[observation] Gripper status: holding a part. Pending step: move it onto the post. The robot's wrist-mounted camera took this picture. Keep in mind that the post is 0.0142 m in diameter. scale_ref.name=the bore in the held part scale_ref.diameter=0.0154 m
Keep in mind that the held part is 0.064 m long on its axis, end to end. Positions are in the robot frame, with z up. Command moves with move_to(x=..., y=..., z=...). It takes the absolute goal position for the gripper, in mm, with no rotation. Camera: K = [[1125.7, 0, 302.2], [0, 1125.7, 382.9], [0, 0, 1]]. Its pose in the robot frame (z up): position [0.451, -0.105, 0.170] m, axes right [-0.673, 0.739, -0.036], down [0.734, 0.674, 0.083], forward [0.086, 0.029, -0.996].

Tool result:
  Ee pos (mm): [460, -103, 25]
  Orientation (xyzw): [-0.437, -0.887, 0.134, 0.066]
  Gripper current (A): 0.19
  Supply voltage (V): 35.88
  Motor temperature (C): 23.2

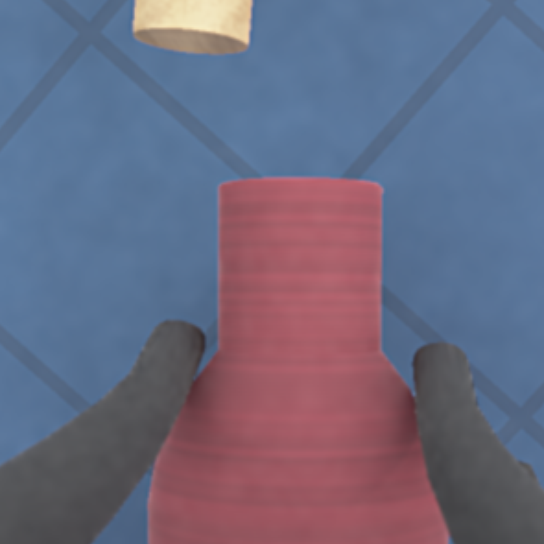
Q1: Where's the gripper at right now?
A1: [460, -103, 25]
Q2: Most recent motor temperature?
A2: 23.2 C
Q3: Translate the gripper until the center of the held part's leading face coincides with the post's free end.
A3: move_to(x=456, y=-125, z=25)
